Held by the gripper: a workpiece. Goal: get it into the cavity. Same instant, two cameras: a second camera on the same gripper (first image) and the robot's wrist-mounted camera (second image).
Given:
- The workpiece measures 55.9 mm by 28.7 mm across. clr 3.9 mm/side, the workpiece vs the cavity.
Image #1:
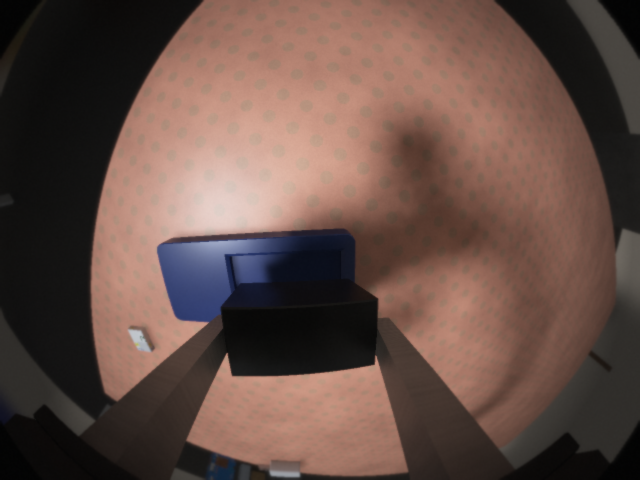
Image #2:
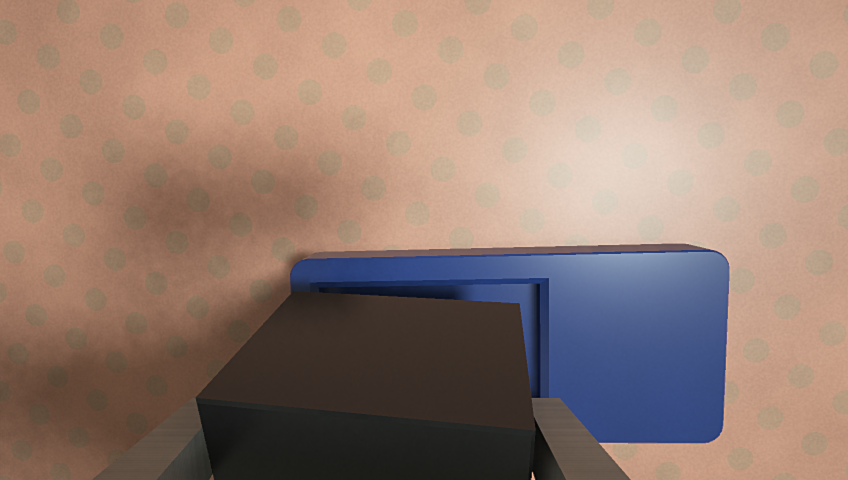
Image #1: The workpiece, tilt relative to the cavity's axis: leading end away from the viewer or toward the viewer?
away
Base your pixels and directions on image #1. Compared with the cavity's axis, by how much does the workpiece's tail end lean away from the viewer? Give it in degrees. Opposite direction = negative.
-14
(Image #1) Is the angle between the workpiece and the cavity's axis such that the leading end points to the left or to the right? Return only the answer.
left
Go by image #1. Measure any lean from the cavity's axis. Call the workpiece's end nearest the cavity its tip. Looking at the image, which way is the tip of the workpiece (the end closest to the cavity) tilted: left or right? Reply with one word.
left
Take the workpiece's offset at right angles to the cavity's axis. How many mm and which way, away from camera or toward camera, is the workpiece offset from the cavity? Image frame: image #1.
5.2 mm away from the camera.
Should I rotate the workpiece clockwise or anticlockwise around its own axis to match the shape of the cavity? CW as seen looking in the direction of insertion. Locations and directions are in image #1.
anticlockwise
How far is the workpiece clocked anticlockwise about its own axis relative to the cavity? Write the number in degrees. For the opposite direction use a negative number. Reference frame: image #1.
-2
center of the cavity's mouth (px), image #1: (286, 285)
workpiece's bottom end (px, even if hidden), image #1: (296, 307)
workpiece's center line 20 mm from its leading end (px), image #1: (298, 321)
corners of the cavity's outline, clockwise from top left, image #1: (228, 257), (341, 252), (341, 308), (238, 312)
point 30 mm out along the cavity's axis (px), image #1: (281, 314)
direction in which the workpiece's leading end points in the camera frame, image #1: [-0.16, -0.02, 0.99]
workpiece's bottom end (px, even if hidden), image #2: (404, 346)
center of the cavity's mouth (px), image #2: (429, 349)
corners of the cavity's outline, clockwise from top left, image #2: (316, 289), (541, 285), (542, 410), (323, 409)
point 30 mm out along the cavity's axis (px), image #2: (424, 398)
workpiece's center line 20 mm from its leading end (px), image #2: (387, 399)
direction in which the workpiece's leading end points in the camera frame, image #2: [0.16, -0.33, 0.93]
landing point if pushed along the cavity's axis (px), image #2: (408, 328)
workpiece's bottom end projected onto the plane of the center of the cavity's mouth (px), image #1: (296, 294)
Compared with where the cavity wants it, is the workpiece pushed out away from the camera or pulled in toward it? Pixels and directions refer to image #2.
Pulled in
